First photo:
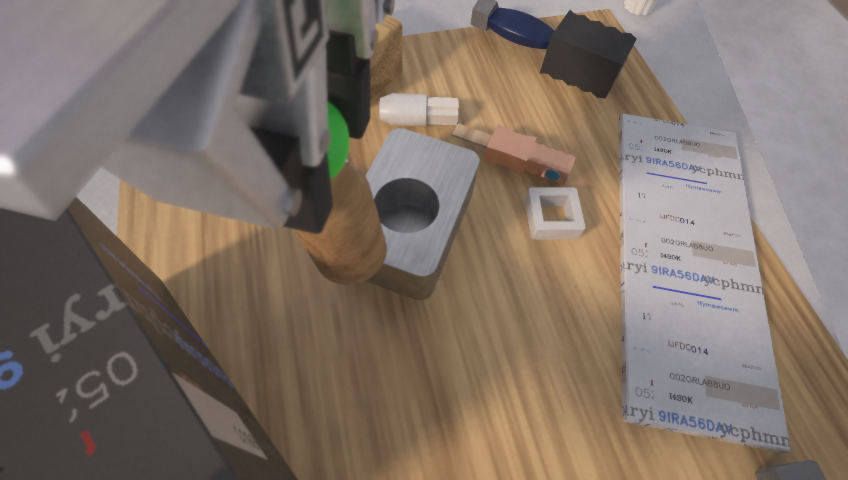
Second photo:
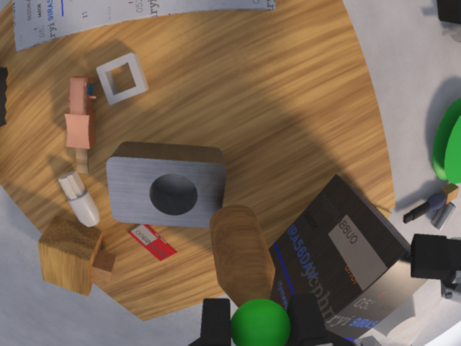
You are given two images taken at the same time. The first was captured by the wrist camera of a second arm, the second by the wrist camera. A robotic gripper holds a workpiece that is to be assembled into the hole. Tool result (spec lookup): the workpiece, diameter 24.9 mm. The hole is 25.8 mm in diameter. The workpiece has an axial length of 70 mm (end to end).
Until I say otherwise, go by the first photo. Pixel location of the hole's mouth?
(406,204)
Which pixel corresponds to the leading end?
(351,251)
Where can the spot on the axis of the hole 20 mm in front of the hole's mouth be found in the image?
(406,173)
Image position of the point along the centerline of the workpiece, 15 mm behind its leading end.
(341,230)
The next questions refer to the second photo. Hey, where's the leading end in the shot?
(232,222)
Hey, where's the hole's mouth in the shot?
(173,195)
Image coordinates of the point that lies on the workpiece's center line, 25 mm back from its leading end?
(242,259)
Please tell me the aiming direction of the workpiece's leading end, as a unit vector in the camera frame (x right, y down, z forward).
[-0.16, -0.52, 0.84]
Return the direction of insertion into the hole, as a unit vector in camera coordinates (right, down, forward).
[-0.11, -0.44, 0.89]
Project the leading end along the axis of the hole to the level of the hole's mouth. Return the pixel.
(230,210)
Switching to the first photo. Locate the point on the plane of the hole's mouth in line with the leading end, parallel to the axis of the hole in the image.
(353,265)
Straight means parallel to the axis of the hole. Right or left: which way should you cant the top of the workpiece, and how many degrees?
Right, 6 degrees
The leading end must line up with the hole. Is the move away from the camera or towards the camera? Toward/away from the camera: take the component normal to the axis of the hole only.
Away
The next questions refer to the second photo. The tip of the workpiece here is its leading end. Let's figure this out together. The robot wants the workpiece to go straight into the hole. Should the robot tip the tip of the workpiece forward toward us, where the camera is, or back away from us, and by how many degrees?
Back away from us, 5 degrees.
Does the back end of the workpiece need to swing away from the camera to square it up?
No
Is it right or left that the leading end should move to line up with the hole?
Left
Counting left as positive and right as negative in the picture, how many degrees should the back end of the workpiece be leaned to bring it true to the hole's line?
3°
